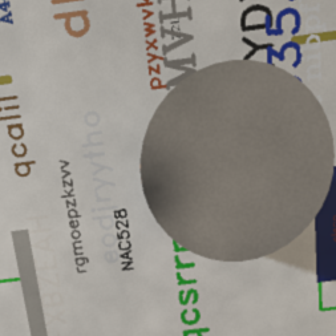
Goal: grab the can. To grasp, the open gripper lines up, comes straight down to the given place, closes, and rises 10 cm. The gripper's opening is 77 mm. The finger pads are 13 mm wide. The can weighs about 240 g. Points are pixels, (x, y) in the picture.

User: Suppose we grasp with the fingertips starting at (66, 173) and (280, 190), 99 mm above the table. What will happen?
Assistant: A finger hits the can on the way in.
